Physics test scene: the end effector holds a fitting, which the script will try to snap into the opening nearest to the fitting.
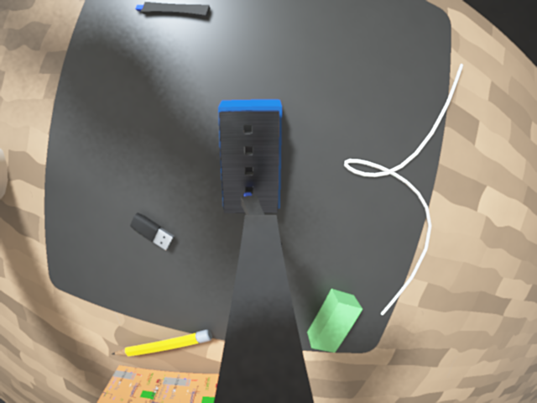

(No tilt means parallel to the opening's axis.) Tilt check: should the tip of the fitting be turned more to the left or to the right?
right

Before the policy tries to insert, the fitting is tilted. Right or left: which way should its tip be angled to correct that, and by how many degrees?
Right, 11 degrees

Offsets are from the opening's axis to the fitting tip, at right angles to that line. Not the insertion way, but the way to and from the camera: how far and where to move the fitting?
1.3 mm closer to the camera

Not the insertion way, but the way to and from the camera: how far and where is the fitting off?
1.3 mm too far from the camera

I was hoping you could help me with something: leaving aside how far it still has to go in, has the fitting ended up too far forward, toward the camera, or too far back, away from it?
back
